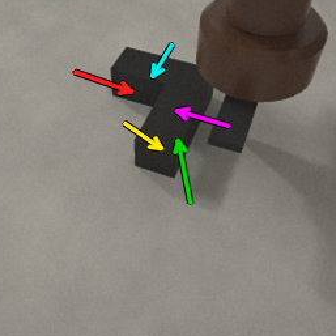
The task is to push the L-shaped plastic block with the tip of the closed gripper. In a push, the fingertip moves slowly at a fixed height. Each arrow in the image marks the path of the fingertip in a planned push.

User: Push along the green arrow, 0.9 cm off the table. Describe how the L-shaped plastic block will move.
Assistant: It slides, and turns clockwise by about 10° (seen from above).
